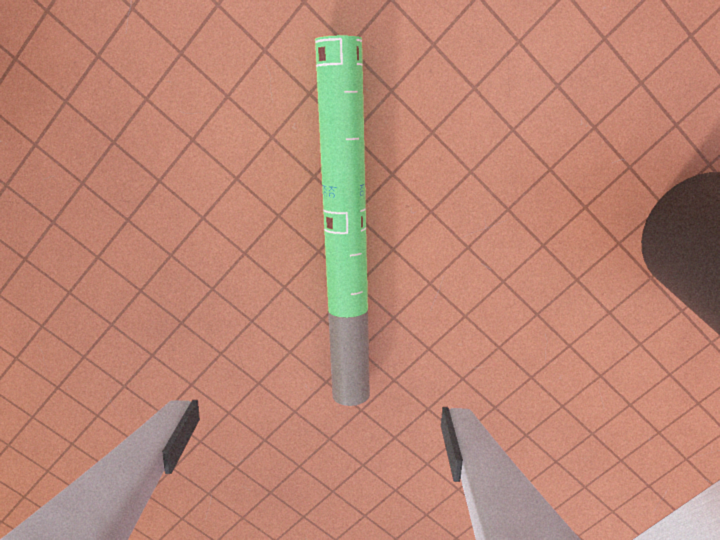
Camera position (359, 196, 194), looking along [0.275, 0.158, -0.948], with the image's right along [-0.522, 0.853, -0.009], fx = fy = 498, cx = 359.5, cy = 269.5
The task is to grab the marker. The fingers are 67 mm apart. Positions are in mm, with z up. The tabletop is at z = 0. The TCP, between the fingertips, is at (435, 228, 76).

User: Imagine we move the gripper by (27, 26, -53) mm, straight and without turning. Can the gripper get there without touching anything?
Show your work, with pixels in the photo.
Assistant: Path of the gripper's tip: (320, 412) to (354, 415)
Height above the table: 76 mm to 24 mm
Nothing is in the way.
Answer: Yes.

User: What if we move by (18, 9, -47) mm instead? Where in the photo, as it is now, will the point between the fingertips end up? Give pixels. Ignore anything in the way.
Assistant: (326, 385)

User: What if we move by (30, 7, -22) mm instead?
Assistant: (298, 448)
